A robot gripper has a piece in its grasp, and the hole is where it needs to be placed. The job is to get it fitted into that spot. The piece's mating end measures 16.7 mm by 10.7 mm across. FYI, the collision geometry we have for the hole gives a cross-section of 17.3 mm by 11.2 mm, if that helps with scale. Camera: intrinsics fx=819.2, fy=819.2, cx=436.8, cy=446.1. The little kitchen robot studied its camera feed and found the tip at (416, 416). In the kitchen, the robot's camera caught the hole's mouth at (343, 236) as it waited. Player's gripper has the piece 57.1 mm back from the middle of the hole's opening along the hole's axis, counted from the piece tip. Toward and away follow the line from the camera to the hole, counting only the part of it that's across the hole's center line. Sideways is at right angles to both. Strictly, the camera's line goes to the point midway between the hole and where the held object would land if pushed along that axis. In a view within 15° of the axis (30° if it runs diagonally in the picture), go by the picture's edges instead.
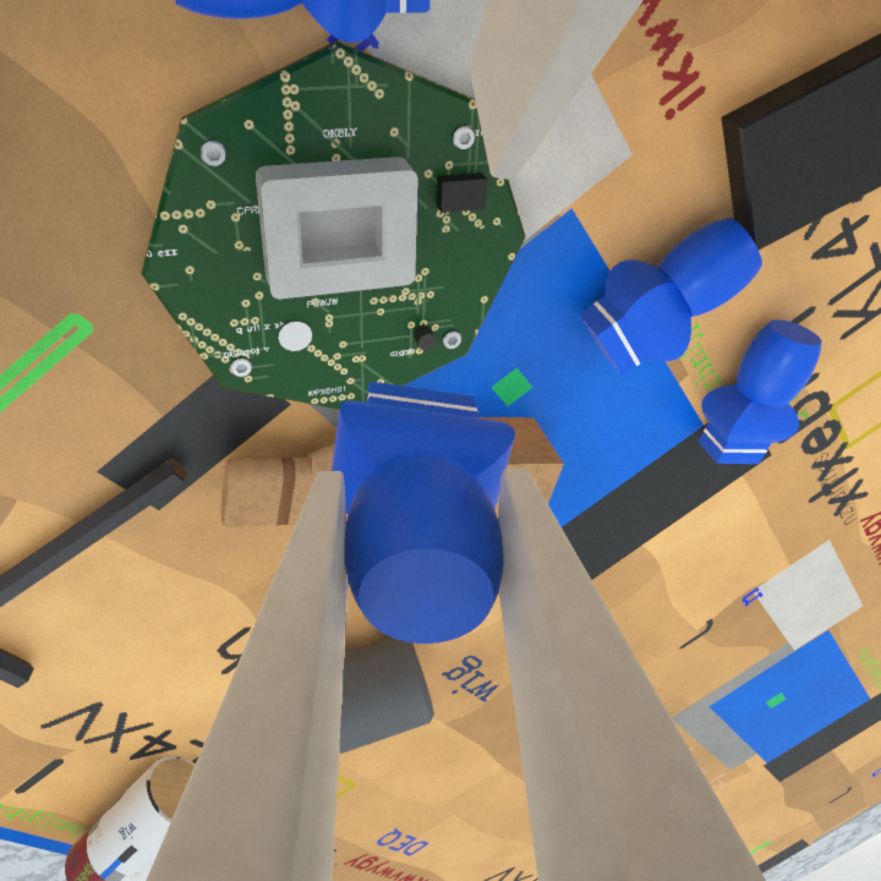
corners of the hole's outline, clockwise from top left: (300, 214), (383, 207), (383, 257), (303, 265)
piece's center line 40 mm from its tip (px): (425, 579)
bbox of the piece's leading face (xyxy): [363, 381, 471, 449]
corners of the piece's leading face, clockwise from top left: (372, 381), (471, 395), (458, 449), (363, 436)
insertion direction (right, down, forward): [-0.30, -0.61, 0.74]
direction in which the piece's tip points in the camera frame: [-0.05, -0.52, 0.86]
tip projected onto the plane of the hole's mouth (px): (341, 260)
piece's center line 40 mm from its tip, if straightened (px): (505, 601)

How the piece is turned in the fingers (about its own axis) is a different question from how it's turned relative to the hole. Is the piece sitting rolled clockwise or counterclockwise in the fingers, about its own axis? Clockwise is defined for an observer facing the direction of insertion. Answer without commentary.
clockwise

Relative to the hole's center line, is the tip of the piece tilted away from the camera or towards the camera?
away

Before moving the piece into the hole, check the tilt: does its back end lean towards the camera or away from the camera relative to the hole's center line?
towards

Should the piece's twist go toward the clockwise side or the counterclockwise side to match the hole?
counterclockwise

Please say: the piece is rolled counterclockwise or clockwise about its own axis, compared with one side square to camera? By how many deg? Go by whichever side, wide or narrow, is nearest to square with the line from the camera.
clockwise, 12°

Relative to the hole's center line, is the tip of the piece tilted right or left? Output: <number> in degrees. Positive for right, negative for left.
11

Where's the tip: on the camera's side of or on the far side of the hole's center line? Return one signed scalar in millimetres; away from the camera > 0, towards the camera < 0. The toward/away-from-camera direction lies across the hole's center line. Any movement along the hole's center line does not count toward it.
4.9

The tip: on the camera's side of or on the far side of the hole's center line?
far side
